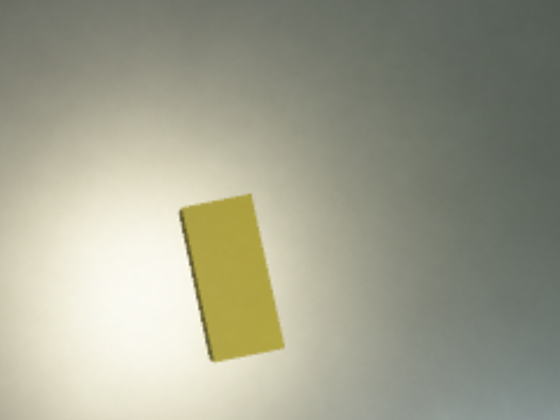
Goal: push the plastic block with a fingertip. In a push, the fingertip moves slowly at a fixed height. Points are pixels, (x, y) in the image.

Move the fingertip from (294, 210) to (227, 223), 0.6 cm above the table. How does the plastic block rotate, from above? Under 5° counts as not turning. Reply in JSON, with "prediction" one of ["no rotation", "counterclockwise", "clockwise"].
{"prediction": "counterclockwise"}
